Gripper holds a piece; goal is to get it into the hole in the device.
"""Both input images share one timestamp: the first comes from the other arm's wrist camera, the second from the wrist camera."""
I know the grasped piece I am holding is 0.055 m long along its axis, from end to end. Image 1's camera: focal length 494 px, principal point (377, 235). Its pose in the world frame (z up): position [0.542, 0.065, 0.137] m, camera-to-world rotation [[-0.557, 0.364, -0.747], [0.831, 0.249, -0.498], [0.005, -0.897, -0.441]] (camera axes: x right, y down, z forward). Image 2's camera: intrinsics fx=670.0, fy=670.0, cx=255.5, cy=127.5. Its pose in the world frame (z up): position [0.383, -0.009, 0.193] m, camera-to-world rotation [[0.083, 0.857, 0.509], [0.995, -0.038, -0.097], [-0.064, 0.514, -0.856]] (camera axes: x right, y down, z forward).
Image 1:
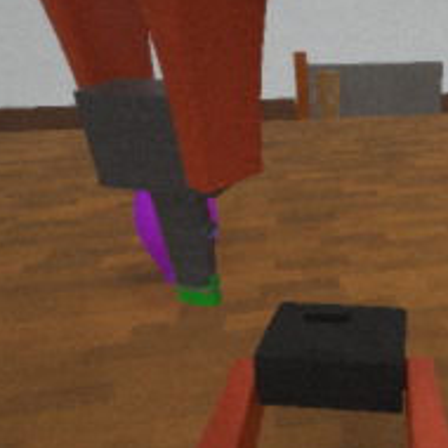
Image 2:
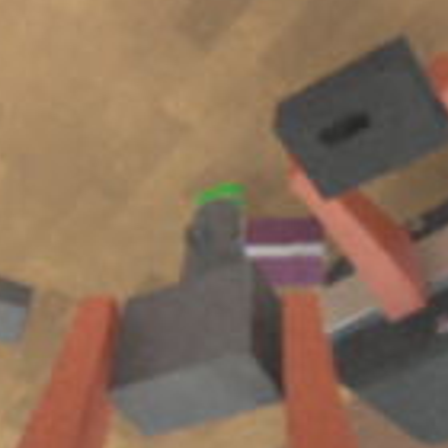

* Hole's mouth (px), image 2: (344, 130)
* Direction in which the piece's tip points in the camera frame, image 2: [0.03, -0.55, 0.83]

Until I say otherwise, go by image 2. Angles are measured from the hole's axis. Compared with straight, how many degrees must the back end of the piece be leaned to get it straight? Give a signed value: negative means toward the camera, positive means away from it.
-4.8°

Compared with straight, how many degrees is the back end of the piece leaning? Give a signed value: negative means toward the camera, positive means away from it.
+4.8°
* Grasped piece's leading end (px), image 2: (218, 193)

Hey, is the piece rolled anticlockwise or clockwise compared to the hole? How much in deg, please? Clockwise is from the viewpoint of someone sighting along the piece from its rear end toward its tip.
Clockwise, 8.4 deg

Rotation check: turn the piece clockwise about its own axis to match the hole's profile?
No
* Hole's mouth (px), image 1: (326, 316)

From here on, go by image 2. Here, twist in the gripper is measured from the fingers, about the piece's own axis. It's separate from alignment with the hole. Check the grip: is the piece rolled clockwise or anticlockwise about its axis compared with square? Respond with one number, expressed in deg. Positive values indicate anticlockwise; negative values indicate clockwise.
+24.9

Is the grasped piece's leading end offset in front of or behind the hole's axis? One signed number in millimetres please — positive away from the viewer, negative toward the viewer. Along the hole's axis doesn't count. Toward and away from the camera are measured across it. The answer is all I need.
+20.0

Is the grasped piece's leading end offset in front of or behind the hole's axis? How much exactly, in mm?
Behind, 20.0 mm
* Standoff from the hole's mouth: 2.1 mm
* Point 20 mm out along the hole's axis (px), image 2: (346, 178)
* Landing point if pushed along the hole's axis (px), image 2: (220, 188)
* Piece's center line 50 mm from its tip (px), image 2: (196, 372)
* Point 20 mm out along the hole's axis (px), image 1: (324, 245)
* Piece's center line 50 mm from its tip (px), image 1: (160, 110)

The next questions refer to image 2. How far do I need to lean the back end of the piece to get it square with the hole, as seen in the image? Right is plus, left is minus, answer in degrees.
-3.9°

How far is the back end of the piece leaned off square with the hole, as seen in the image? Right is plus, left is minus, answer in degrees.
3.9°
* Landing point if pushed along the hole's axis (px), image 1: (202, 307)
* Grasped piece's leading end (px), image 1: (201, 300)
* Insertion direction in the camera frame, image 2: [0.09, -0.47, 0.88]
